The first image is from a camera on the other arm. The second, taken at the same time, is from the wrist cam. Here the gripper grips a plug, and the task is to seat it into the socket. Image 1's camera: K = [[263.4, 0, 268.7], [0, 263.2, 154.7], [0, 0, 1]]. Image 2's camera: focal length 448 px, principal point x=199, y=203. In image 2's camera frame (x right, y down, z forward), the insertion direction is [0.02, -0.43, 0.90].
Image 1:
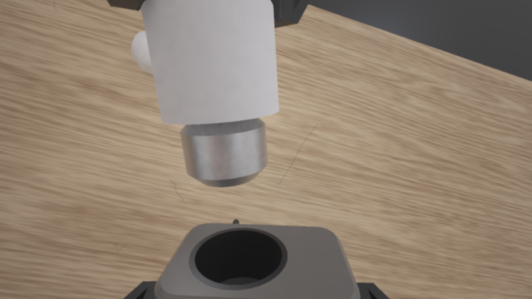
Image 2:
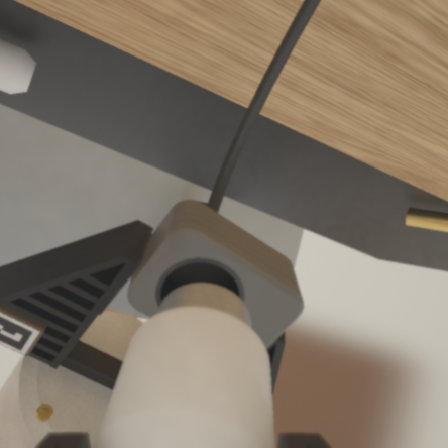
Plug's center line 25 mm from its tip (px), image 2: x=190, y=420
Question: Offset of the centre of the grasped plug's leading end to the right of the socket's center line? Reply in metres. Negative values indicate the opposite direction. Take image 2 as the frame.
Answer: 0.0012
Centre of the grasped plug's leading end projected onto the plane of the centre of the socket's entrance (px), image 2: x=205, y=270
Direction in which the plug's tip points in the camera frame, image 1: [0.07, 0.96, 0.28]
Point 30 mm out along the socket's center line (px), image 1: x=236, y=114
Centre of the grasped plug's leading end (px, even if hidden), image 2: x=205, y=313
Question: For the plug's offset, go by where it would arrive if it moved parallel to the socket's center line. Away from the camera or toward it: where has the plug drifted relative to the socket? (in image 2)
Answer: Toward it
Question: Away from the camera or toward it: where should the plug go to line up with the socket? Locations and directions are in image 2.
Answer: Away from it
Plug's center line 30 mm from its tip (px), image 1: x=212, y=31
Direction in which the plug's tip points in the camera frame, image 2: [0.10, -0.40, 0.91]
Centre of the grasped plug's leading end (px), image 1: x=229, y=176
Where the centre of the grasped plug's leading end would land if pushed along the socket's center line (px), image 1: x=231, y=235
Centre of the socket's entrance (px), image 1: x=239, y=253
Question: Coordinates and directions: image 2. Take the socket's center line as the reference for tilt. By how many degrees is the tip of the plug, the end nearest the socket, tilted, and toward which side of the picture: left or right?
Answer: 5° to the right
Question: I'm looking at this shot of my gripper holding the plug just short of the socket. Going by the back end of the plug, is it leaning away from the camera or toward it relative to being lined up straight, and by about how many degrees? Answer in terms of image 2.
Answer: Toward the camera, 2°
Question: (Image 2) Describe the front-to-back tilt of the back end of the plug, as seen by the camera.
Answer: Leaning toward the camera
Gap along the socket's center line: 0.0152 m
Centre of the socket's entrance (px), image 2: x=199, y=295
